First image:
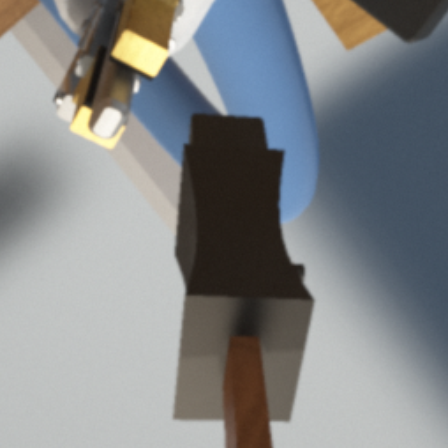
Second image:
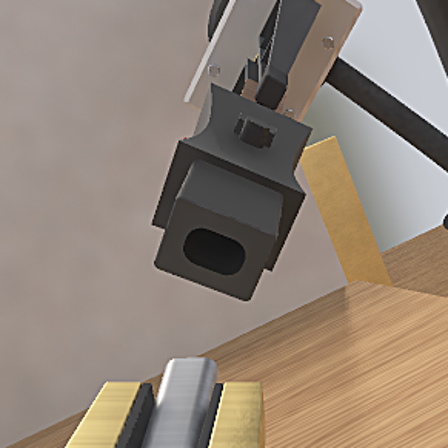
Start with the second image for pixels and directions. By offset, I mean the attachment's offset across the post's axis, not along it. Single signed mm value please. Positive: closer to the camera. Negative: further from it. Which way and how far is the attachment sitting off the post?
28

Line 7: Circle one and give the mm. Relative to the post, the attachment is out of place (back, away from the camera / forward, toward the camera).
Forward, toward the camera, 28 mm

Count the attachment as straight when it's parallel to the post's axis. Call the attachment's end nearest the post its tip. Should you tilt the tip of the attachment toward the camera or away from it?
toward
